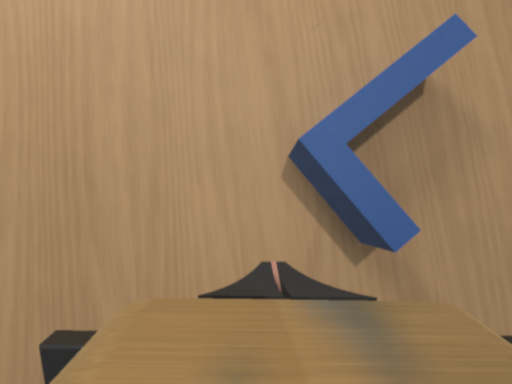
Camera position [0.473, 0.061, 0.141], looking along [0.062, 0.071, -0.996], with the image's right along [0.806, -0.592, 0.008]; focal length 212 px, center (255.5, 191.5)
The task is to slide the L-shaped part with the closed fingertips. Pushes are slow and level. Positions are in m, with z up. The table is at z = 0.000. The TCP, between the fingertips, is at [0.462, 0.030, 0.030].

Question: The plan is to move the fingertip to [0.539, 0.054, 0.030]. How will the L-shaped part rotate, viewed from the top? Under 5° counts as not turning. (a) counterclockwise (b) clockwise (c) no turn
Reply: c

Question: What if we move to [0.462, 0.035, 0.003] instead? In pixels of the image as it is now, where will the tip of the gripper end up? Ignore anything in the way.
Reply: [265, 255]

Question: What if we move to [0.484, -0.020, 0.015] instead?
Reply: [353, 317]

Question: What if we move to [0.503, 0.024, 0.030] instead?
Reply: [343, 235]

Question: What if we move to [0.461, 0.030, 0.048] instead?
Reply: [273, 287]

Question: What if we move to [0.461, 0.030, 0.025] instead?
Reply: [270, 272]

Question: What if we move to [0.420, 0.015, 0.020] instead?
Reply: [225, 340]
